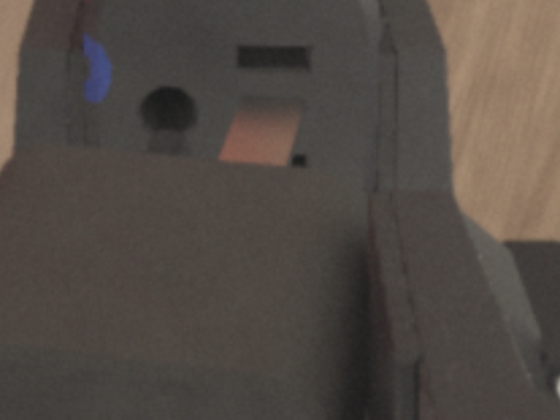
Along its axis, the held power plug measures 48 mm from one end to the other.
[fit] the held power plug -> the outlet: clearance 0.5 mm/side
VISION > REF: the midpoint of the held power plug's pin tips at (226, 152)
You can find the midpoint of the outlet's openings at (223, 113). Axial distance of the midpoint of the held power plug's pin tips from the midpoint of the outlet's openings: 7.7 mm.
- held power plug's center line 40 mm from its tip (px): (128, 414)
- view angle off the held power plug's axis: 33°
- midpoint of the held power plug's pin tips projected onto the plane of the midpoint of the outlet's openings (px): (226, 115)
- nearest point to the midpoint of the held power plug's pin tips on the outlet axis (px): (223, 149)
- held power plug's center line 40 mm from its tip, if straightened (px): (231, 408)
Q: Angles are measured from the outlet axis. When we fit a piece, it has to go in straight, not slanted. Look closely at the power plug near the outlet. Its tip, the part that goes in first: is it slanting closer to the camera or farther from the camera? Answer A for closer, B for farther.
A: A
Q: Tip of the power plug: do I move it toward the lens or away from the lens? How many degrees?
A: Away from the lens, 2°
